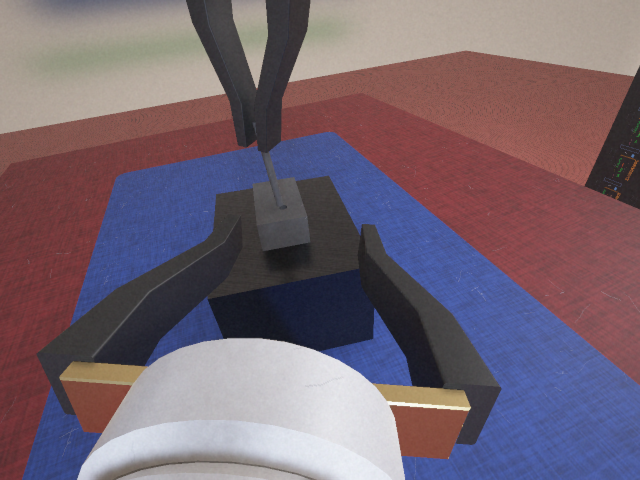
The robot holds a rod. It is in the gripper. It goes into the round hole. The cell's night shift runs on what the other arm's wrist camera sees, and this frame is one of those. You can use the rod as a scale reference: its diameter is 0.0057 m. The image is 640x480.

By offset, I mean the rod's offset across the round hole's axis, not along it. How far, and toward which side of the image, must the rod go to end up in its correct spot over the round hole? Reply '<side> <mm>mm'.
right 2mm

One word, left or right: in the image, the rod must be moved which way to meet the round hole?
right

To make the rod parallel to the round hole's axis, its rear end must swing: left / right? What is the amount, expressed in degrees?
Right, 6.0 deg

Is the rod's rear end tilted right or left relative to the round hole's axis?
Left

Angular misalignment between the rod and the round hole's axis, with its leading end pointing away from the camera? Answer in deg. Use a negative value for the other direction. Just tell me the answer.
-7.2

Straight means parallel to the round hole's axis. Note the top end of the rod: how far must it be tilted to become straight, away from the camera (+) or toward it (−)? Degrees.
-7.2°
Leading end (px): (280, 204)
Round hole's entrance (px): (282, 207)
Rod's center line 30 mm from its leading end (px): (269, 168)
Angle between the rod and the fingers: 18.1 deg
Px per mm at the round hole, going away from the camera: 0.7
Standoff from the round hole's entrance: 2 mm
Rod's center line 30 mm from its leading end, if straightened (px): (274, 169)
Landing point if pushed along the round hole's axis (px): (280, 206)
